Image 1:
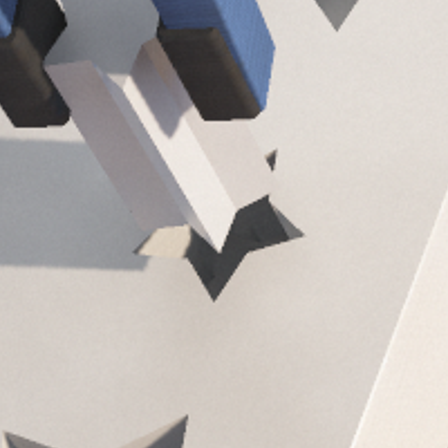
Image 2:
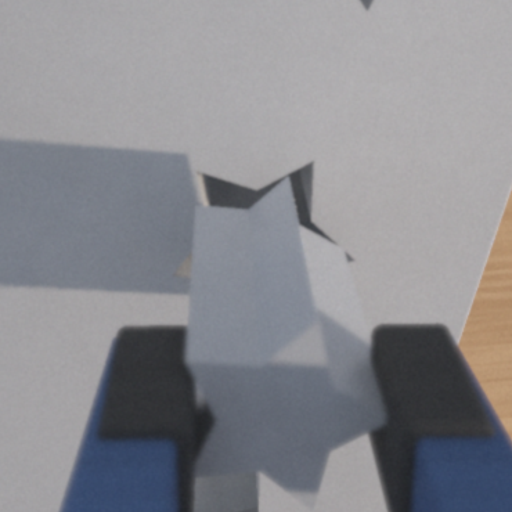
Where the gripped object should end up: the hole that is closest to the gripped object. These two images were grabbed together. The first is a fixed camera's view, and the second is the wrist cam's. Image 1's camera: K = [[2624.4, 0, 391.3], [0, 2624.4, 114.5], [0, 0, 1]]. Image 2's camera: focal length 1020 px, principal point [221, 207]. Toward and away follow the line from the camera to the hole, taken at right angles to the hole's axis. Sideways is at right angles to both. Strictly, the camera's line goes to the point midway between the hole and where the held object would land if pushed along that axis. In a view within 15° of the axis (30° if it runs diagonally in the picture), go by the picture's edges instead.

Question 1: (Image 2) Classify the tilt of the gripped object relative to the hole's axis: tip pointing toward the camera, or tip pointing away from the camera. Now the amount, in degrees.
0.0 degrees
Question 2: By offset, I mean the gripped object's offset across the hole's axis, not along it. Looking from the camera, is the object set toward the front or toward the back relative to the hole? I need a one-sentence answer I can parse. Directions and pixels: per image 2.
It is set toward the front.
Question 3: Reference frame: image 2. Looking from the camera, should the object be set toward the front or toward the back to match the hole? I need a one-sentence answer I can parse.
It should be set toward the back.
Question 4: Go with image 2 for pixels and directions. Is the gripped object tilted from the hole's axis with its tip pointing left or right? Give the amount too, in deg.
0.0 degrees
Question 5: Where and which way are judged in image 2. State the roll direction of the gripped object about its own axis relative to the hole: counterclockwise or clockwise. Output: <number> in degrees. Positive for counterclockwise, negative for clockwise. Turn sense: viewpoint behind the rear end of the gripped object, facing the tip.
13.2
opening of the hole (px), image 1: [220, 219]
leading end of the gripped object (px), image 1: [207, 189]
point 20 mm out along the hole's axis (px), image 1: [179, 149]
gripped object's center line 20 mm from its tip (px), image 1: [166, 117]
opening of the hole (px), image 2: [261, 240]
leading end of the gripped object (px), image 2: [262, 249]
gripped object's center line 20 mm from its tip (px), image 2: [268, 312]
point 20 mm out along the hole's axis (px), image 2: [267, 299]
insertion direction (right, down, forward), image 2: [0.00, -0.34, 0.94]
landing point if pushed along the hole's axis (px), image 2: [260, 232]
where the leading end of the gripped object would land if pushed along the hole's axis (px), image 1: [220, 212]
